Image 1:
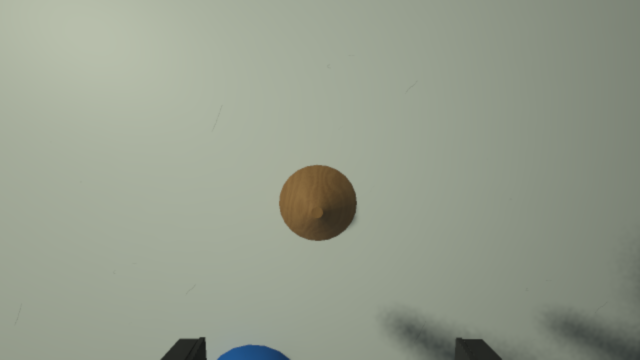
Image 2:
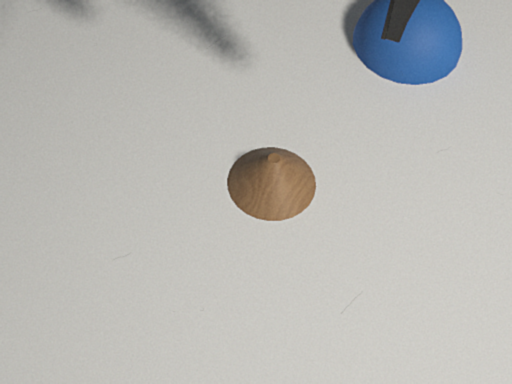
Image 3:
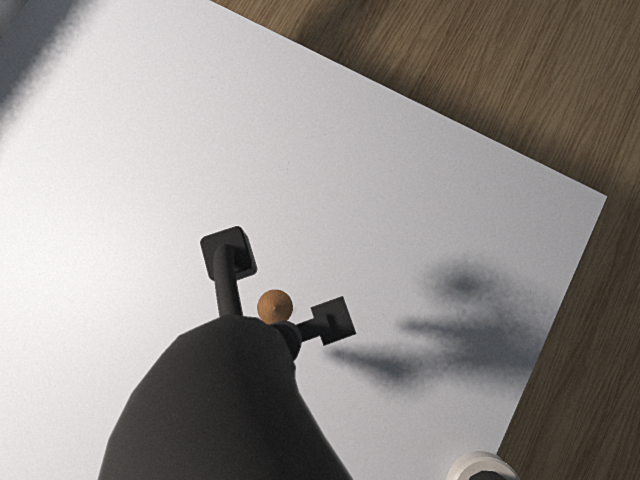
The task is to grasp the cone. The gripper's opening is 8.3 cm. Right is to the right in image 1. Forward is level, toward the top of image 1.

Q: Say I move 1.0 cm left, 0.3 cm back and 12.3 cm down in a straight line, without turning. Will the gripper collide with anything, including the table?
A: Yes
